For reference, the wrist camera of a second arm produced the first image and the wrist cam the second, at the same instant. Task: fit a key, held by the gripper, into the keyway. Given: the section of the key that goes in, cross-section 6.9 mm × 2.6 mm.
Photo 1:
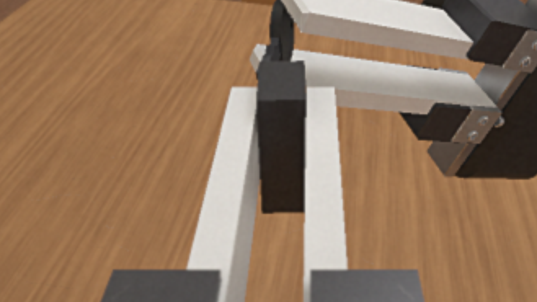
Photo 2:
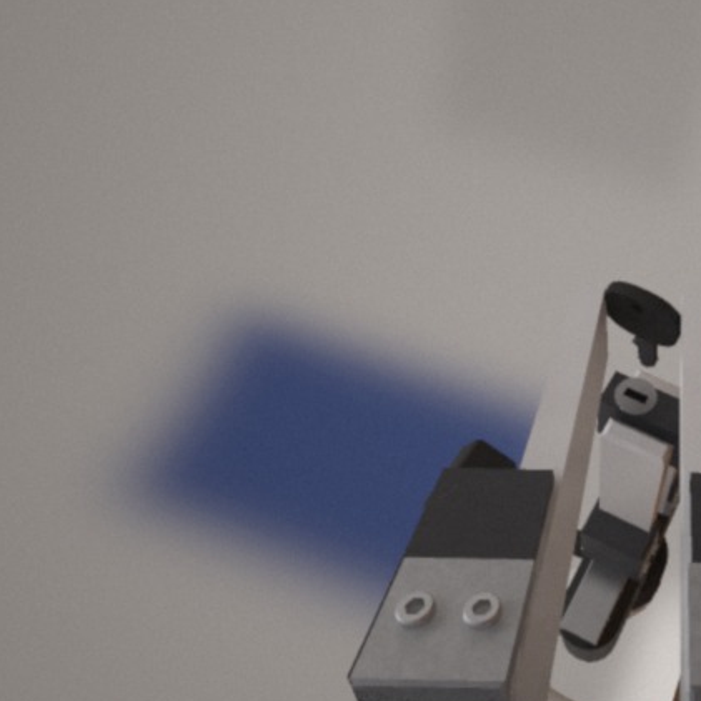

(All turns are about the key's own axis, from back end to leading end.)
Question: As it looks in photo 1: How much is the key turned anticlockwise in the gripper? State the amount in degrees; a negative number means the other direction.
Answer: +26
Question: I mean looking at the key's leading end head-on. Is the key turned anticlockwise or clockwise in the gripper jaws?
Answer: anticlockwise
